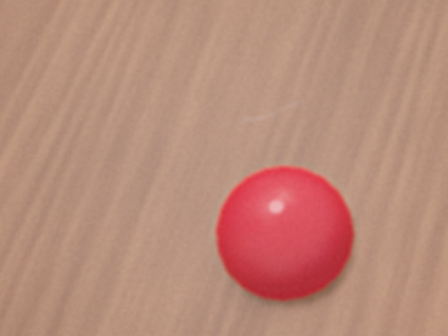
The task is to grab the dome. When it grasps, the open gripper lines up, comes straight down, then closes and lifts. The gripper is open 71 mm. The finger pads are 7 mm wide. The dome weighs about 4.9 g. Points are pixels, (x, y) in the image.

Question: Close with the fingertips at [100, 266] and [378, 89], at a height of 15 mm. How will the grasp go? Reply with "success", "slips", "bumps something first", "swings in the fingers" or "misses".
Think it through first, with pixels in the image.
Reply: Way in: clear.
Between the pads: nothing. They close 1 mm short of it.
Answer: misses
